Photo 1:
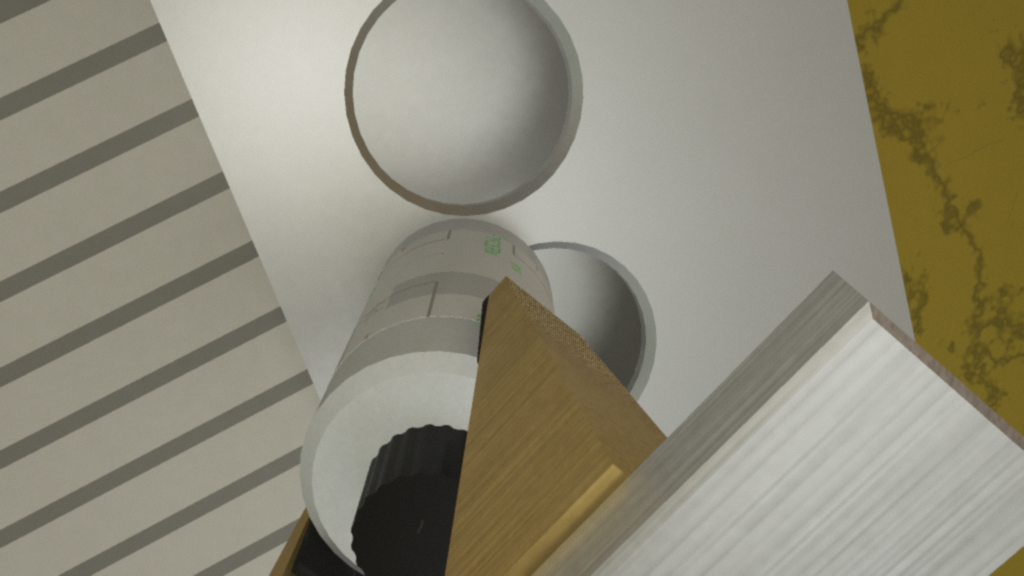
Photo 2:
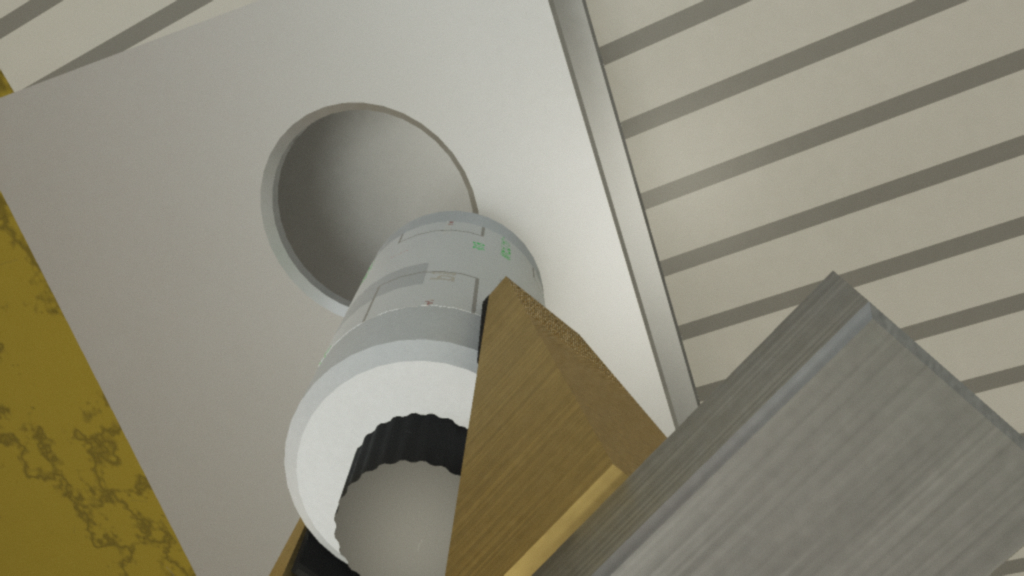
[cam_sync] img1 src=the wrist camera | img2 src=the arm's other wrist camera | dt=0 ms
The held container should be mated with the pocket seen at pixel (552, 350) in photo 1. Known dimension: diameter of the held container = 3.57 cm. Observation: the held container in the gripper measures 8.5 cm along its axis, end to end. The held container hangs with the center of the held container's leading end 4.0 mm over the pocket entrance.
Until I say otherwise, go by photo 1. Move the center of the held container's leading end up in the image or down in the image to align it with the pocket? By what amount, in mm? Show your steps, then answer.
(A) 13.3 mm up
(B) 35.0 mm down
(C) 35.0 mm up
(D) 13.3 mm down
Leading end at [464, 301], pocket at [552, 350]
Gap along the axis ≈ 4.0 mm
Pushed straight in, it lands at [461, 296]
Its miss has a component of 59.9 px up in the image
Scale that way ≈ 4.52 px/mm
Offset = 59.9 / 4.52 = 13.3 mm
Answer: D
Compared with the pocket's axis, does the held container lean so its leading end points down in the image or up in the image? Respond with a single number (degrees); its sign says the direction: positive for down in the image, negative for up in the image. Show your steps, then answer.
Leading end at [464, 301]
50 mm back along its center line: [448, 407]
If it were straight, that would be at [524, 380]
The difference has a component of 24.5 px down in the image
At about 6.22 px/mm, that's 24.5 / 6.22 = 3.9 mm
Its back end leans asin(3.9 / 50) = 4° that way, so its leading end points up in the image
Answer: -4
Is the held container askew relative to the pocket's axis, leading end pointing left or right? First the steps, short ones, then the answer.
Leading end at [464, 301]
50 mm back along its center line: [448, 407]
If it were straight, that would be at [524, 380]
The difference has a component of 74.0 px left
At about 6.46 px/mm, that's 74.0 / 6.46 = 11.5 mm
Its back end leans asin(11.5 / 50) = 13° that way, so its leading end points right
Answer: right
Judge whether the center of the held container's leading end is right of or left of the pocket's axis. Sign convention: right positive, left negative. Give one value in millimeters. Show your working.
Leading end at [464, 301], pocket at [552, 350]
Gap along the axis ≈ 4.0 mm
Pushed straight in, it lands at [461, 296]
Its miss has a component of 91.3 px left
Scale that way ≈ 4.59 px/mm
Offset = 91.3 / 4.59 = 19.9 mm
Answer: -19.9
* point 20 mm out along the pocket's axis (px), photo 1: [580, 380]
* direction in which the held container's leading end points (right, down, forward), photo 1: [0.00, -0.31, 0.95]
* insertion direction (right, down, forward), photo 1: [-0.23, -0.23, 0.95]
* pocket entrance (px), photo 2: [367, 219]
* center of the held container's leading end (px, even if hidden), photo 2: [455, 294]
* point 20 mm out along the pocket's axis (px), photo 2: [327, 251]
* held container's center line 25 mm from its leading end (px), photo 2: [447, 338]
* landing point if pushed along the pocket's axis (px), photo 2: [461, 286]
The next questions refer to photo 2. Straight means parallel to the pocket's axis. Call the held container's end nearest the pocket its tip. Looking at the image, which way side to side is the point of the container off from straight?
Left
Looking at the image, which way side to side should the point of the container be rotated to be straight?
Right
